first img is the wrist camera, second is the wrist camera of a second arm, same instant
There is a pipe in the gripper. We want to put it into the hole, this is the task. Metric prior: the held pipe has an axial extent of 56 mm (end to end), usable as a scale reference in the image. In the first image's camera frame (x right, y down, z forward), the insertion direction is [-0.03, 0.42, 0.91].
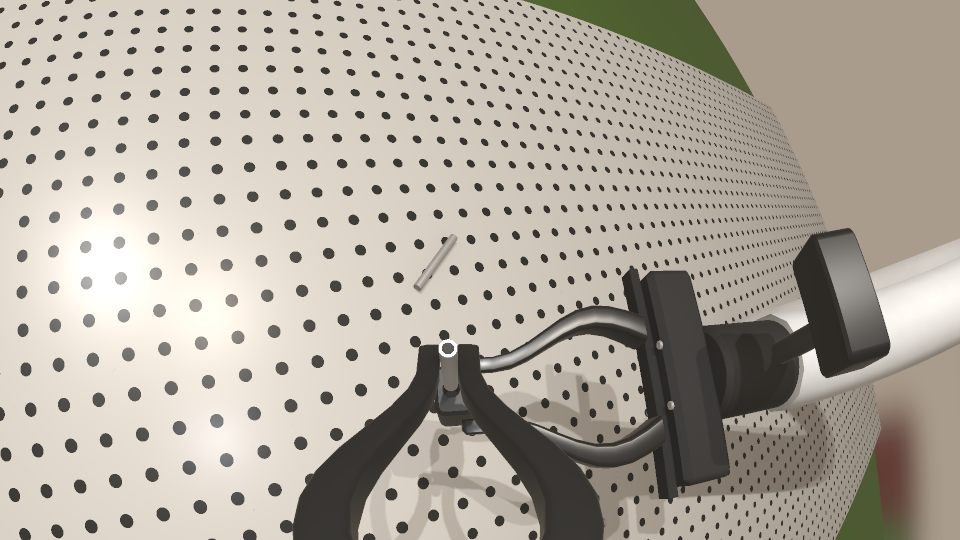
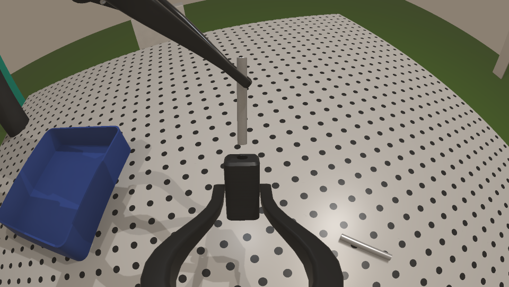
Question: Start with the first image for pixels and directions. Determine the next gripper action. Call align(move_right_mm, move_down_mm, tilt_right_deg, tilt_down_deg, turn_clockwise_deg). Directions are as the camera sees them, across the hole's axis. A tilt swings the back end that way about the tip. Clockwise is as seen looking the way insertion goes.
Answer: align(0.0, 0.2, 0, 1, 0)
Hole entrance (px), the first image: (451, 388)
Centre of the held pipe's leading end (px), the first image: (450, 384)
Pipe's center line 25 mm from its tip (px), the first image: (449, 370)
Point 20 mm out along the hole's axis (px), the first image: (450, 379)
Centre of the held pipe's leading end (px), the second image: (242, 143)
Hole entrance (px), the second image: (242, 157)
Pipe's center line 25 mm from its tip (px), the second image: (242, 106)
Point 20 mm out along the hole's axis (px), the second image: (241, 128)
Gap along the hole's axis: 9.7 mm
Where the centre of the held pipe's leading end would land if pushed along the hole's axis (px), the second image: (242, 157)
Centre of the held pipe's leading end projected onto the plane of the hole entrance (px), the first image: (451, 388)

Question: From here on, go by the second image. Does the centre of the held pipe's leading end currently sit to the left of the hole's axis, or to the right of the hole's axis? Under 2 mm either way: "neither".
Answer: neither
